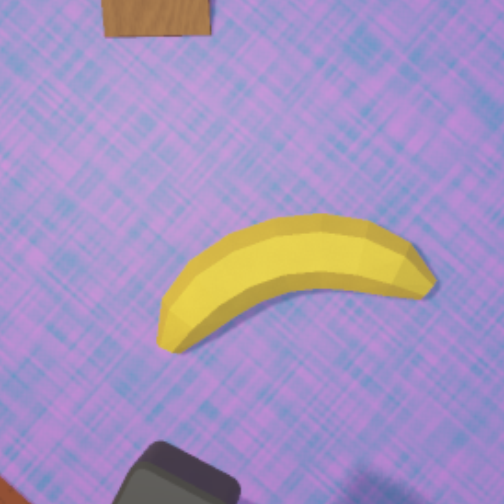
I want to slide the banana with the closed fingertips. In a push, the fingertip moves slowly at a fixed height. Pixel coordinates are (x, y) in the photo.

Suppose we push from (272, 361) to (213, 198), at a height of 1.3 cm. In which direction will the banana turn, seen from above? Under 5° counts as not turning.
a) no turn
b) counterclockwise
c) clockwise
c
